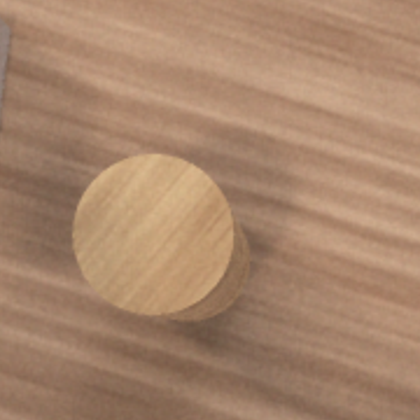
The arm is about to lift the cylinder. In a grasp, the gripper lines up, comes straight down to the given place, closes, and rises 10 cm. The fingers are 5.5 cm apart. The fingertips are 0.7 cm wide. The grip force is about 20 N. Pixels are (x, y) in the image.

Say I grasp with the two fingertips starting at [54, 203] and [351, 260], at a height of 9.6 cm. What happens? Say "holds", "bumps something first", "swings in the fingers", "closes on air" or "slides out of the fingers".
holds
